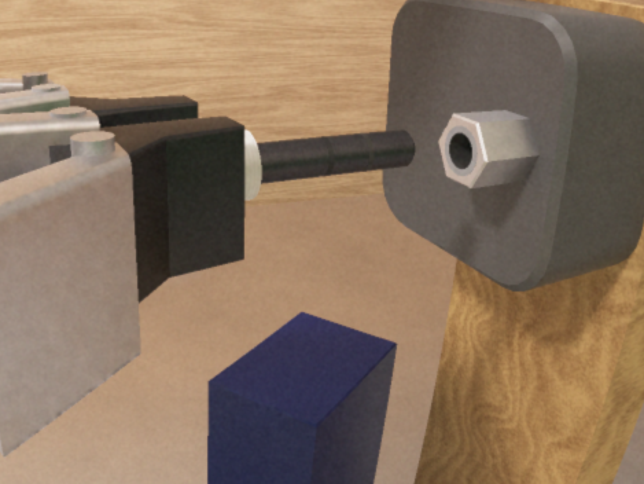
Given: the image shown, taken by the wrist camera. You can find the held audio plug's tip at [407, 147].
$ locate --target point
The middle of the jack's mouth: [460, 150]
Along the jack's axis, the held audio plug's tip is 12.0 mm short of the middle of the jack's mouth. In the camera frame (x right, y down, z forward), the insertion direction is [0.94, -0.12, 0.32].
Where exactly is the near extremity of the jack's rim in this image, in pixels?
[472, 149]
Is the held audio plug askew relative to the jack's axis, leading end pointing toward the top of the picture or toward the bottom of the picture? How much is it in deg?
0°
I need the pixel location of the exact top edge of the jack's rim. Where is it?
[458, 132]
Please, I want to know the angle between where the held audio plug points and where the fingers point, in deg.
0°
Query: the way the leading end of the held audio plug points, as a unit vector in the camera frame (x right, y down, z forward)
[0.94, -0.12, 0.32]
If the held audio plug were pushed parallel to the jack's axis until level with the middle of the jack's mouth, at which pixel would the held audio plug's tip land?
[460, 142]
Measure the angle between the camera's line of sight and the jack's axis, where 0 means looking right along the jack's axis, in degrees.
50°
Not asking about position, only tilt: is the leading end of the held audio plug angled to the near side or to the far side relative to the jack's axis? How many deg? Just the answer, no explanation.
0°
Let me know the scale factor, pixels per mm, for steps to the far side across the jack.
3.5
